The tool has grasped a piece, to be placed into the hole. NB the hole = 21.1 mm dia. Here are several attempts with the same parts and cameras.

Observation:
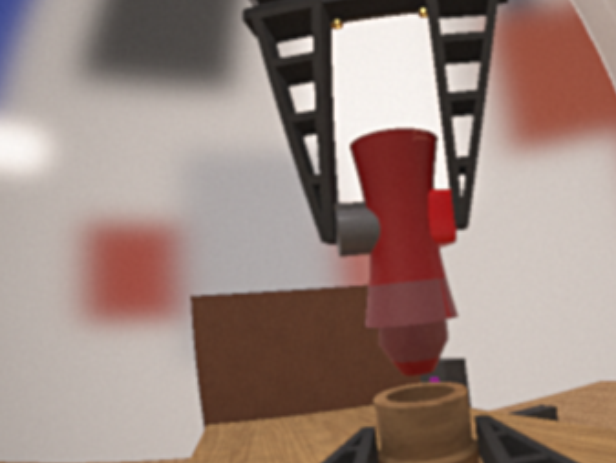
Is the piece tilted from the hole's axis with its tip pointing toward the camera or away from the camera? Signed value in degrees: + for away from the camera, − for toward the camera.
0
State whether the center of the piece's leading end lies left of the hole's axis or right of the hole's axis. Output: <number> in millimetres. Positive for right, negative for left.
0.0
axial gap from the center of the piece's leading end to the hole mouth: 6.5 mm

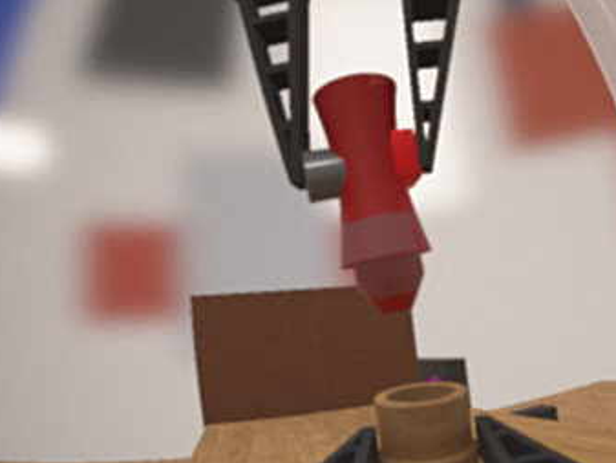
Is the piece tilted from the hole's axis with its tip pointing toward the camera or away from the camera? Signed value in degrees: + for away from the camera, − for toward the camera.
-1
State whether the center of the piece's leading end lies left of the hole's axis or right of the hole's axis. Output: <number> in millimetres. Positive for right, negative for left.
-4.0
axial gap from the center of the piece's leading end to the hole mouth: 25.5 mm

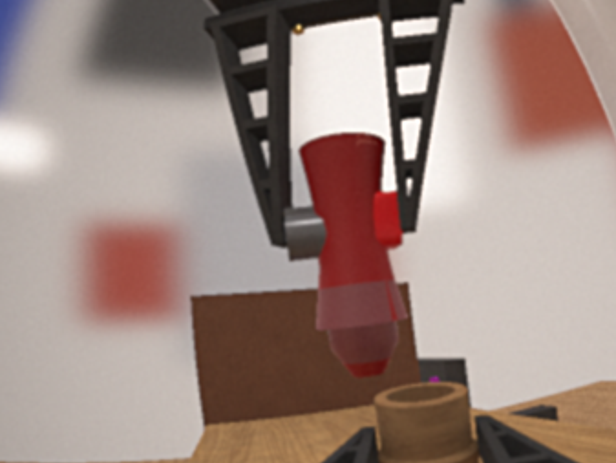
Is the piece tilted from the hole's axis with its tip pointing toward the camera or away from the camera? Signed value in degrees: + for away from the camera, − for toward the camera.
-1
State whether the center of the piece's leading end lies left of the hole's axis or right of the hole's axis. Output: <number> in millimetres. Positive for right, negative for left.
-14.7
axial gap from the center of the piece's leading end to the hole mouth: 7.4 mm
